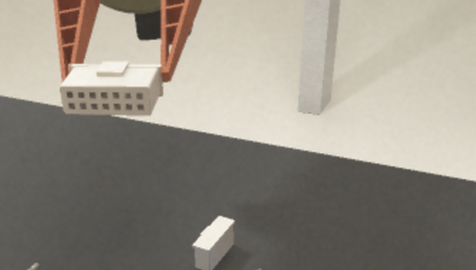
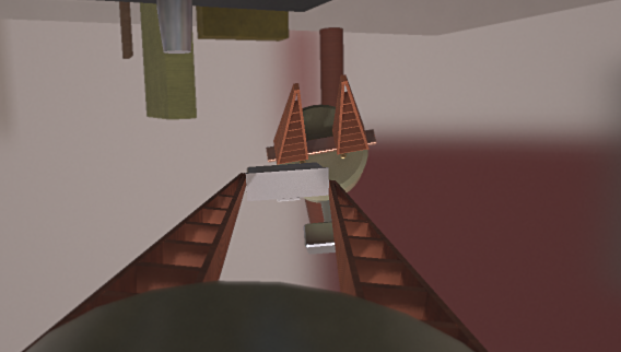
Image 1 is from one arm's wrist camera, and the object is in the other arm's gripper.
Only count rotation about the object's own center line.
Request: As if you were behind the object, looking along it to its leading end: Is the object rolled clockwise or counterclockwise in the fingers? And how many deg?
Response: 8° counterclockwise

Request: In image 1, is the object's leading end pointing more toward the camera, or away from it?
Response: toward
